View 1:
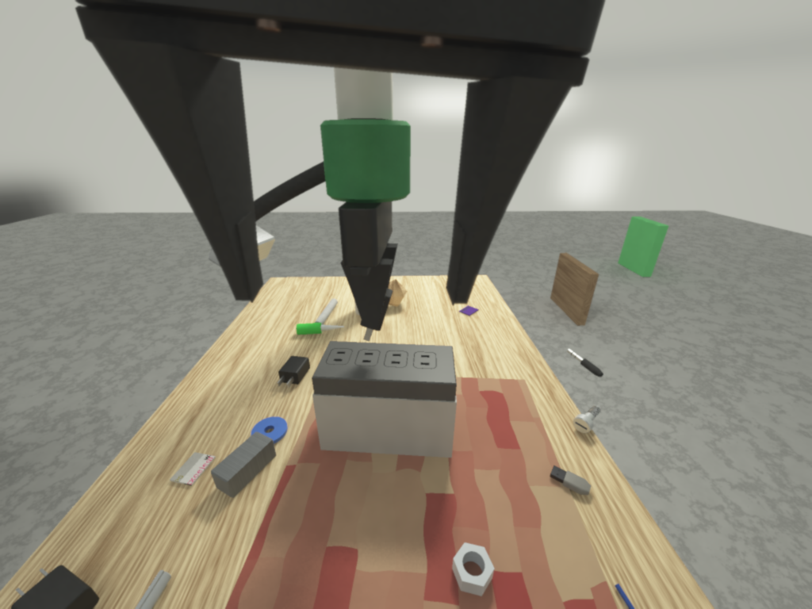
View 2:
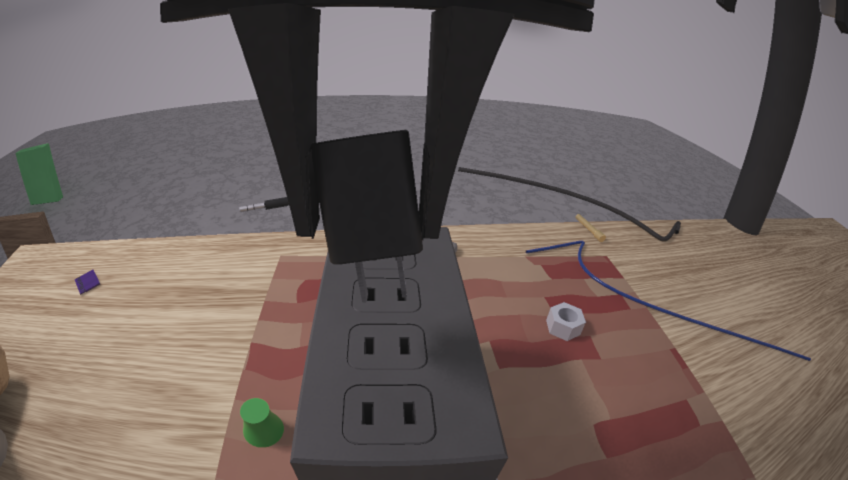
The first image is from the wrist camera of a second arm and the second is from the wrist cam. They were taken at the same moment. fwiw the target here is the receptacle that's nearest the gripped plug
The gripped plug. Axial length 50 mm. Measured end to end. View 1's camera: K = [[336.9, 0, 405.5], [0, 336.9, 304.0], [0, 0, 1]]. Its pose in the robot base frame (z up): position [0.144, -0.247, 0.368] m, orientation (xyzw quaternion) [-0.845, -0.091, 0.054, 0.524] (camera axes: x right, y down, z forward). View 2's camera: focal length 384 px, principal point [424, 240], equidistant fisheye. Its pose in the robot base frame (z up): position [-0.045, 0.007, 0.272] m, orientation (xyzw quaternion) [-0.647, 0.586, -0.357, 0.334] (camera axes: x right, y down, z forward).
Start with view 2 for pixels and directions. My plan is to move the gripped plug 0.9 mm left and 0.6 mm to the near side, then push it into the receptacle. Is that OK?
No. That move goes the wrong way. Swing the gripped plug's top 9° right and 17° to the near side, pivoting on its lower end. Shift the gripped plug 0.9 mm right and 0.6 mm to the near side. Then push it straight in.
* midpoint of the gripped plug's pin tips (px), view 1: [367, 337]
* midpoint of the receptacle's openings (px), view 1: [367, 357]
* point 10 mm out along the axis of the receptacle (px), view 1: [367, 349]
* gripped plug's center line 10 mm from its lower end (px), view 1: [370, 328]
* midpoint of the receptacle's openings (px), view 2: [387, 345]
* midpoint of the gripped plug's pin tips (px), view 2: [384, 296]
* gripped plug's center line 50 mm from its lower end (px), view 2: [361, 137]
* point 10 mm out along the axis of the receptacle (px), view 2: [387, 325]
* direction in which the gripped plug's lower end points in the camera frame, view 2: [0.12, 0.96, 0.27]
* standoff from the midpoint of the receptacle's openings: 22.6 mm
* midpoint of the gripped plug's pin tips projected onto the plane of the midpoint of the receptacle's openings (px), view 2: [384, 344]
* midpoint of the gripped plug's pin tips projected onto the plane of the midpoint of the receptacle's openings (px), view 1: [368, 356]
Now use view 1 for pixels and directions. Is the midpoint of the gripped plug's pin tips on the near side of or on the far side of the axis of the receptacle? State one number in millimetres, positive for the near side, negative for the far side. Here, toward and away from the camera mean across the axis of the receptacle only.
-0.8
